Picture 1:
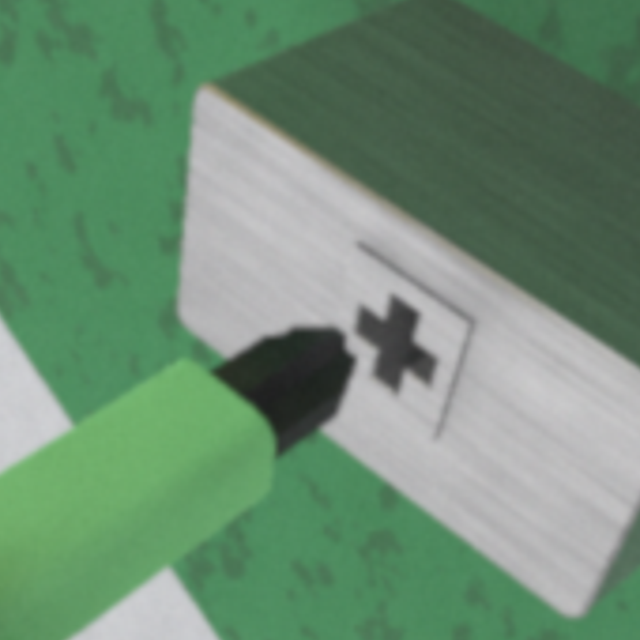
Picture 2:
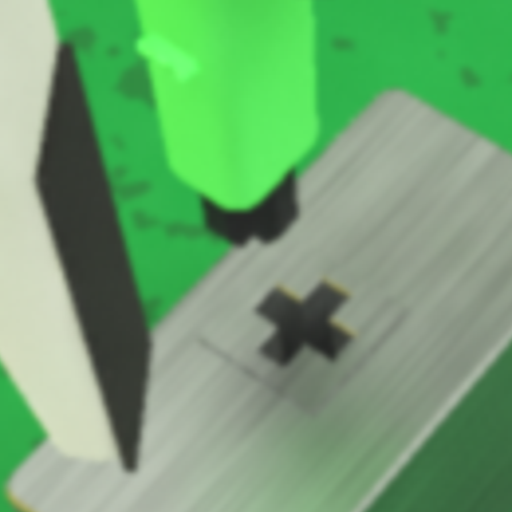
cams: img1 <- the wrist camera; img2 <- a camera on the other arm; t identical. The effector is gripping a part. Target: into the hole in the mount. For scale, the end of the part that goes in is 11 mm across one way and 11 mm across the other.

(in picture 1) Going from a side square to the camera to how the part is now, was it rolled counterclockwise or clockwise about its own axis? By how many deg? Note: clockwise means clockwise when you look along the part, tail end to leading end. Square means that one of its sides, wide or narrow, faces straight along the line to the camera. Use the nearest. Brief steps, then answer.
Across its leading end, its midline runs from (321, 336) to (357, 362)
Square to the camera, that would run from (326, 327) to (352, 370)
So it's rolled about 34° counterclockwise
Final answer: 34° counterclockwise
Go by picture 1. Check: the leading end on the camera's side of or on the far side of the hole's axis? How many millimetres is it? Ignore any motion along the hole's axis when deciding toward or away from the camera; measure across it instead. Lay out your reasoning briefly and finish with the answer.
Picture 1: leading end at (339, 349), hole at (394, 346)
Picture 2: leading end at (253, 228), hole at (303, 321)
Let g be the gap along the axis, d the offset away from picture 1's camera, and s the offset downward in picture 1
s ≈ -2.8 mm
In picture 1 it looks 5.0 mm out along the axis: 0.74 g + 0.67 d + 0.01 s = 5.0
In picture 2 it looks 11.1 mm out along the axis: 0.54 g - 0.84 d + 0.09 s = 11.1
Solving: g = 12.0 mm, d = -5.8 mm
Final answer: 5.8 mm to the camera's side
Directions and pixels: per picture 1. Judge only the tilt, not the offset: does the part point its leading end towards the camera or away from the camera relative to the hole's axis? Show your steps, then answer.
If it were straight, the part would be seen about 50° from end-on
It's seen about 54° from end-on
Its tail end leans 54 - 50 = 4° away from the camera, so its leading end points towards the camera
Final answer: Towards
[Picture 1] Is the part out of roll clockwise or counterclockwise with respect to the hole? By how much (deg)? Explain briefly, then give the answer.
Across its leading end, its midline runs from (321, 336) to (357, 362)
Matched to the hole, that would run from (321, 336) to (357, 362)
So it's rolled about 0°
Final answer: 0°
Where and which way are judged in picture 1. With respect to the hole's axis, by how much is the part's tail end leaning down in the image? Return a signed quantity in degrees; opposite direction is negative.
2
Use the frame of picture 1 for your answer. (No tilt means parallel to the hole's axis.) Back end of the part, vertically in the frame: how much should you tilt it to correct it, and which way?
2°, up
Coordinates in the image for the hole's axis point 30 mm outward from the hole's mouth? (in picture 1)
(206, 463)
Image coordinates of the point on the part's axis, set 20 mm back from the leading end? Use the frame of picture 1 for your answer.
(201, 443)
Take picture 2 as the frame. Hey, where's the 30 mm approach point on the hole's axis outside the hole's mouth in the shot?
(272, 165)
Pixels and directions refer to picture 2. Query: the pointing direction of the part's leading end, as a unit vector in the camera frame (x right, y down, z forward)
[-0.06, 0.48, 0.88]
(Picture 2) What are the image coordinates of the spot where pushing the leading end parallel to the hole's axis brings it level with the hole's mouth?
(266, 288)
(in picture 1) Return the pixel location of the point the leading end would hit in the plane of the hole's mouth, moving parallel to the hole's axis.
(412, 305)
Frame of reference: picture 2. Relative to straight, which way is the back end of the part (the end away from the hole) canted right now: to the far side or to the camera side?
Camera side
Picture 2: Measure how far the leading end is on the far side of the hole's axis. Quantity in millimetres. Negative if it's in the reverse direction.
5.4
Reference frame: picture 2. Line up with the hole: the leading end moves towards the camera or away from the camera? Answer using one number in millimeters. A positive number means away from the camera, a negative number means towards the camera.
-5.4
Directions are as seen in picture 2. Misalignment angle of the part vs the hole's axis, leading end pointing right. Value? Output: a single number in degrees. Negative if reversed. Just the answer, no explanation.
-3
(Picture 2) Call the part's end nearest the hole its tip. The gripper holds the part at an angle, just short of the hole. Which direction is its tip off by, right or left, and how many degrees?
Left, 3 degrees
